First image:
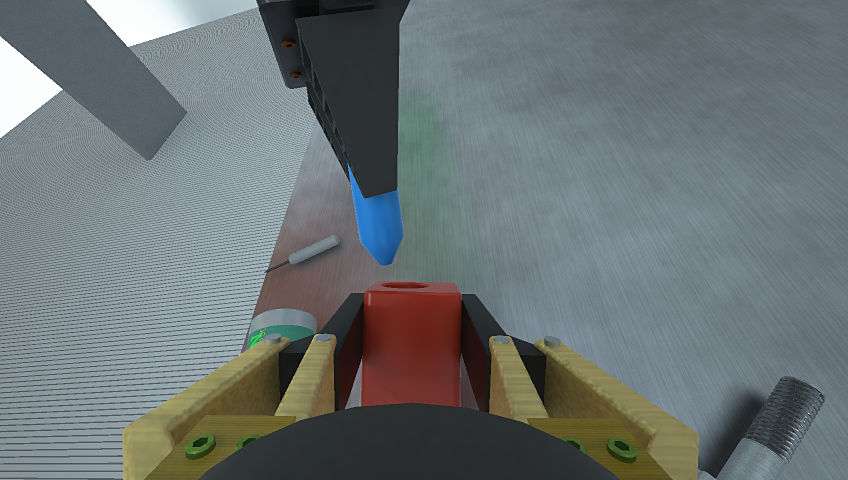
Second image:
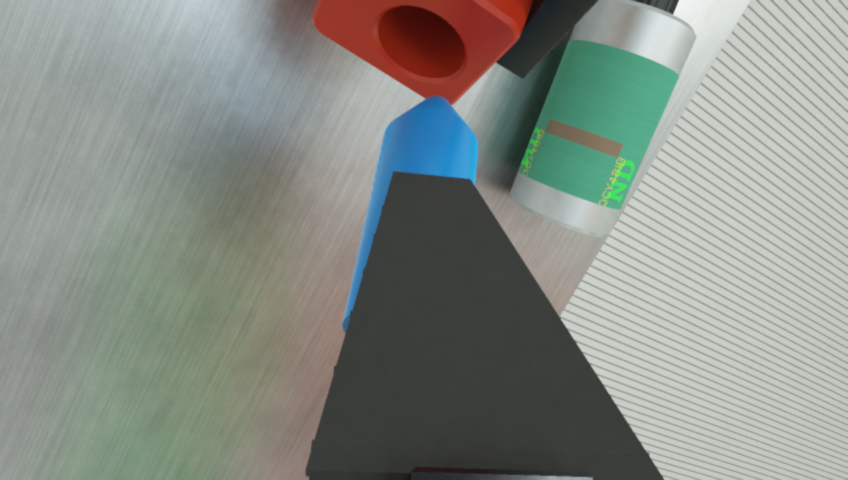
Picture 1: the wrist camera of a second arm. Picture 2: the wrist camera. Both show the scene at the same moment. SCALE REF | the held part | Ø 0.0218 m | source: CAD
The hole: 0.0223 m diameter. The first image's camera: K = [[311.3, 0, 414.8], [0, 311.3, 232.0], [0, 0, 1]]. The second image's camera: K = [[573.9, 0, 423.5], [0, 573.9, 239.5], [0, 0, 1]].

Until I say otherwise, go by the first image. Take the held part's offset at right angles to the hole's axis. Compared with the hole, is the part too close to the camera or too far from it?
Too far

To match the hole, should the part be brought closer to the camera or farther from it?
Closer

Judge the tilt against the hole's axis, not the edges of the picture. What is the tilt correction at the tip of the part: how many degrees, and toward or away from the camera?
12° toward the camera

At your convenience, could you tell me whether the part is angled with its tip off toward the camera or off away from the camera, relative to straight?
Away

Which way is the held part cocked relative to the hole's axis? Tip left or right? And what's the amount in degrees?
9° right
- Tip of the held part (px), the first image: (386, 263)
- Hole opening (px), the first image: (405, 285)
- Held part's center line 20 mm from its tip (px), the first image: (380, 224)
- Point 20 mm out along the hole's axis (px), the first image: (406, 244)
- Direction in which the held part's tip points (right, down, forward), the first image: [0.12, 0.98, 0.17]
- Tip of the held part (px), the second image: (436, 106)
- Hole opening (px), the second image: (419, 47)
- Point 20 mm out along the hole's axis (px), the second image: (389, 110)
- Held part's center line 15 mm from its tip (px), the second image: (429, 152)
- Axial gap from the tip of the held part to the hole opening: 10 mm
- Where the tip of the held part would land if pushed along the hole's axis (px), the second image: (450, 75)
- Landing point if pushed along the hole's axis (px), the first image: (385, 284)

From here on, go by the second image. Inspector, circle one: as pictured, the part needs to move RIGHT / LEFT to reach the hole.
Left

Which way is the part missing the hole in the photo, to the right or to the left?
It's missing it to the right.
